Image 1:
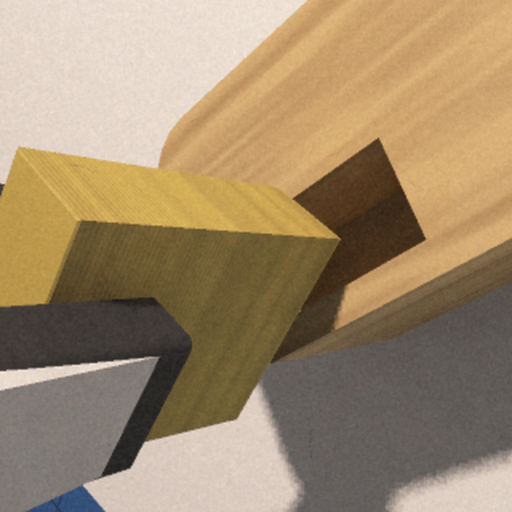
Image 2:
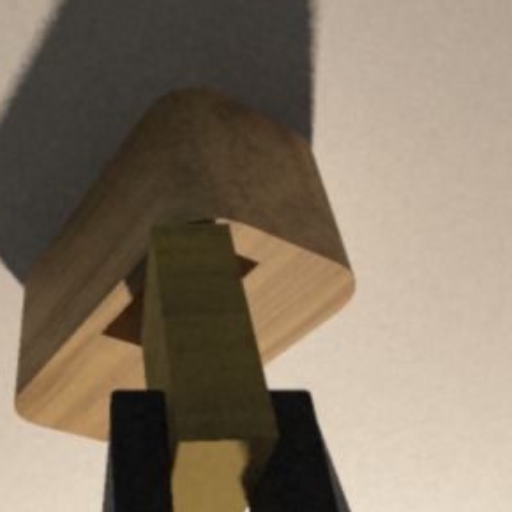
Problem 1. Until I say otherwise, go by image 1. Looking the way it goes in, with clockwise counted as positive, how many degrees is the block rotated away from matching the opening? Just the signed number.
-28
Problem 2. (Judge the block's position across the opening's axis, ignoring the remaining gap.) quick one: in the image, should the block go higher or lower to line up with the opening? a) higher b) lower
a
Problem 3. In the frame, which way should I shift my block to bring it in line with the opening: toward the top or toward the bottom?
top
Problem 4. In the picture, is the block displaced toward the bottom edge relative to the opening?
Yes
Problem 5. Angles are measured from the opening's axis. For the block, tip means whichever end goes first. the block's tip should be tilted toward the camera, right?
no
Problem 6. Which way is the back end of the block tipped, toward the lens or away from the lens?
Away from the lens
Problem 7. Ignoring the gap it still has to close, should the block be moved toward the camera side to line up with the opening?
Yes
